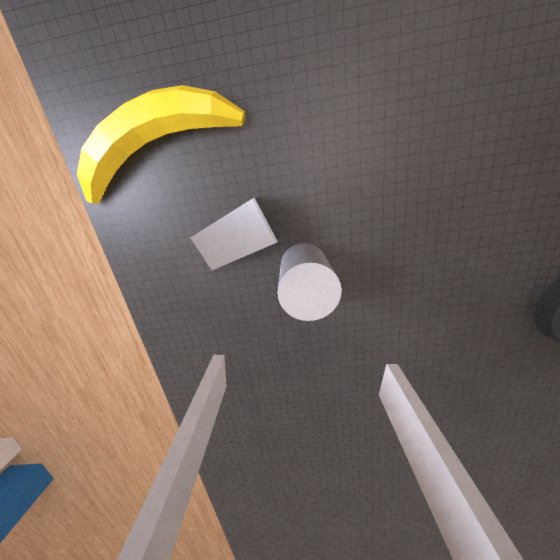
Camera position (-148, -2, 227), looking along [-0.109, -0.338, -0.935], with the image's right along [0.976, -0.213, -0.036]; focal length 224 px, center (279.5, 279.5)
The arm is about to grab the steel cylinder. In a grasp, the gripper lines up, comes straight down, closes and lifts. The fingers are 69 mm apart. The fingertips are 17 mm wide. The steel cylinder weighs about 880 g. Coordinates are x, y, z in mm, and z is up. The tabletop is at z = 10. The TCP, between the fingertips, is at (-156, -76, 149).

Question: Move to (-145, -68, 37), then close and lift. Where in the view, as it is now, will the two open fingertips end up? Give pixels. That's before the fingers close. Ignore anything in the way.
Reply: (267, 270) and (344, 273)

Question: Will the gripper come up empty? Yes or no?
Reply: No

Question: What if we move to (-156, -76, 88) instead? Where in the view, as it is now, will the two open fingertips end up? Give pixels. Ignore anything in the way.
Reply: (248, 306) and (347, 310)

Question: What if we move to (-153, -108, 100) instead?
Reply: (262, 354) and (362, 359)

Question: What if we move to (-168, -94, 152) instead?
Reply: (211, 408) and (360, 416)

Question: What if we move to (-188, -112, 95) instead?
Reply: (218, 360) and (311, 365)

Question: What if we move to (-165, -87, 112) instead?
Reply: (234, 343) and (345, 348)

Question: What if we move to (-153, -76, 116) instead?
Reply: (246, 327) and (365, 333)

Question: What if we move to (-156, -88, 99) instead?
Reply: (250, 329) and (353, 334)

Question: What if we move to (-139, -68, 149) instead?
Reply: (259, 350) and (423, 359)
